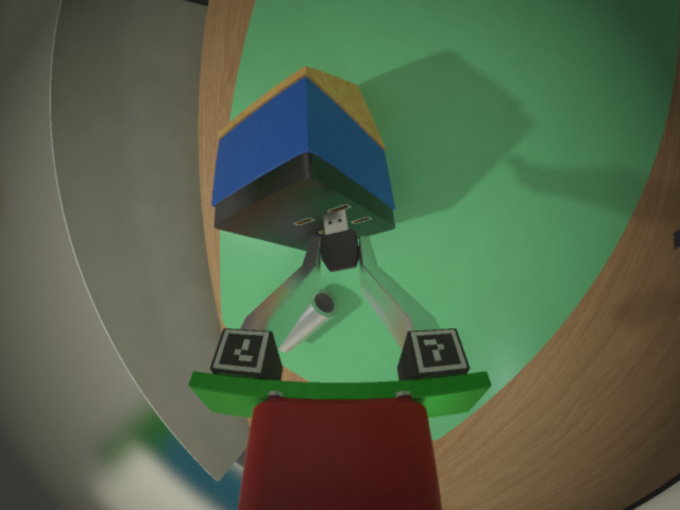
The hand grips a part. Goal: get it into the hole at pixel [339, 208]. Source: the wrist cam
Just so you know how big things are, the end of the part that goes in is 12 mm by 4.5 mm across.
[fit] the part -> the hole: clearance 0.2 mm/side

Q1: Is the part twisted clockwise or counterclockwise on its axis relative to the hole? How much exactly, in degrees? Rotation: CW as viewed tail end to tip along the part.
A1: 19° clockwise
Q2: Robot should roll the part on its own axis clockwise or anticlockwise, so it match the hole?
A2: anticlockwise
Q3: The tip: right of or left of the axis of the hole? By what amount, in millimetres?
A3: 3 mm left
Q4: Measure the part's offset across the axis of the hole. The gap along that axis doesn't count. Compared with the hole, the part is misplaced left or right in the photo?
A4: Left
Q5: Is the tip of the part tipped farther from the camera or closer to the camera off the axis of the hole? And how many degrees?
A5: 2° farther
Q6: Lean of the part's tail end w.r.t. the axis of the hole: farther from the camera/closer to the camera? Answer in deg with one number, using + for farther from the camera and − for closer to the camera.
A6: -2
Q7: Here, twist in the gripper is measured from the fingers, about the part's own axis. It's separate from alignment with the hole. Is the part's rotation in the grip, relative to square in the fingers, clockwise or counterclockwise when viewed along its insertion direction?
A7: Counterclockwise
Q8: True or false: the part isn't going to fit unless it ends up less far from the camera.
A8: False
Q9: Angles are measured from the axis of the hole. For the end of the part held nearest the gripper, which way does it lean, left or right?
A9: right
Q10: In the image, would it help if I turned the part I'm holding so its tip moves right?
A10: Yes
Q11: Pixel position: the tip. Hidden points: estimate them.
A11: (334, 213)
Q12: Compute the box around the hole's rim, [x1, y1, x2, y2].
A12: [327, 204, 350, 213]
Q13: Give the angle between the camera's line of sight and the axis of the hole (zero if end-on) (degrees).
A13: 67
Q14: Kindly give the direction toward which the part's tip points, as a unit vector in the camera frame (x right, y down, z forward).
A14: [-0.13, -0.95, 0.27]
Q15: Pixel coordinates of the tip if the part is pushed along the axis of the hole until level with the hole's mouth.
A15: (333, 201)
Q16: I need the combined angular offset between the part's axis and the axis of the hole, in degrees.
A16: 3
